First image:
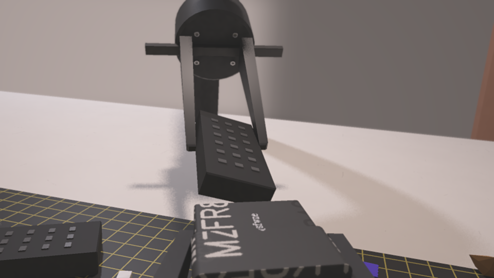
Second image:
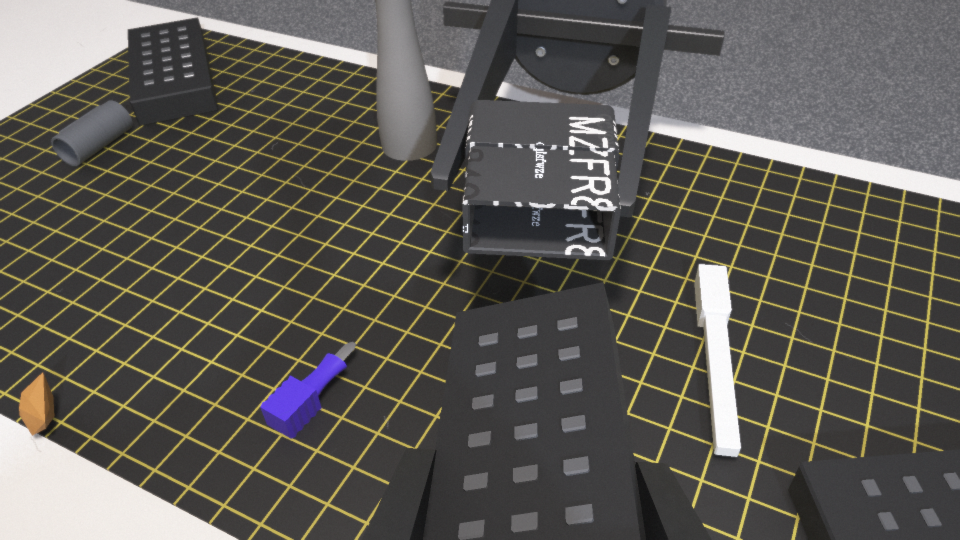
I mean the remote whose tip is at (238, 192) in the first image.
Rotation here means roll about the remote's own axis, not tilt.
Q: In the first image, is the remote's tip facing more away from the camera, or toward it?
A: Toward
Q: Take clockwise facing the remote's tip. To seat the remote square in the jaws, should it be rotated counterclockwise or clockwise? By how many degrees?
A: Counterclockwise, 17°
